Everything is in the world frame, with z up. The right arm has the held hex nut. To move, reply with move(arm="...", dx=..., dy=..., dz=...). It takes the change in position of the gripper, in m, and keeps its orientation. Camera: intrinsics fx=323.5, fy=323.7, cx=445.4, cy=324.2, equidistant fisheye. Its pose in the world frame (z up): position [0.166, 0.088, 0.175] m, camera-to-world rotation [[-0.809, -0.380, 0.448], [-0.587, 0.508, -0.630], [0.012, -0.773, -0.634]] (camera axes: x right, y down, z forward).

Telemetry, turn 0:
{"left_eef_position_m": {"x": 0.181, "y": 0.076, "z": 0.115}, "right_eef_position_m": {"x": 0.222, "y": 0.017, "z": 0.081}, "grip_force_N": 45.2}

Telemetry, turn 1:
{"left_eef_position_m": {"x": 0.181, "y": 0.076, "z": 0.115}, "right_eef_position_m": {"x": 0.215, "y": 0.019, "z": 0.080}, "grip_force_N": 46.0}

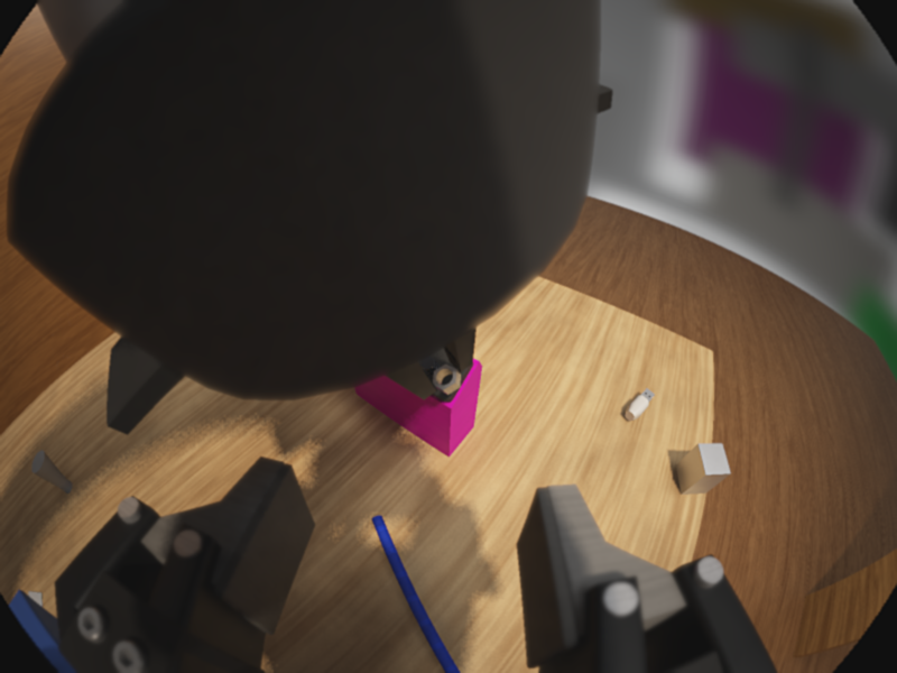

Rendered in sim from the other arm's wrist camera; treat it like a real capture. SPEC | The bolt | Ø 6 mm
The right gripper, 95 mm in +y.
move(arm="right", dx=0.000, dy=0.095, dz=0.000)
